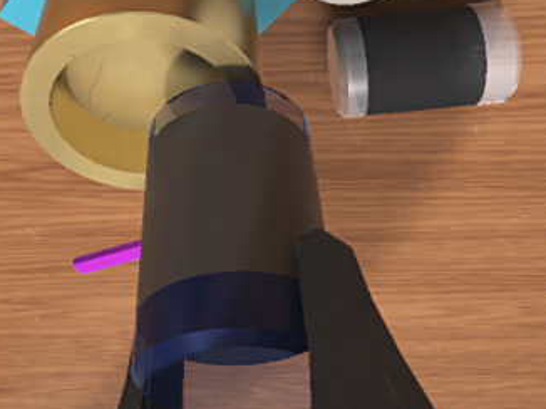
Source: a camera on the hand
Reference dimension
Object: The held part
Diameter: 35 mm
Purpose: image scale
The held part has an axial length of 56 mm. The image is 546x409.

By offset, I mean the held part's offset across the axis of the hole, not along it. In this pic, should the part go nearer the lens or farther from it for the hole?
Nearer

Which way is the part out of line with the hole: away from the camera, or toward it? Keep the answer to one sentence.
It is out of line away from the camera.

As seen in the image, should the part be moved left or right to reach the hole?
Left

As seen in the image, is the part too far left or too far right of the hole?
Too far right
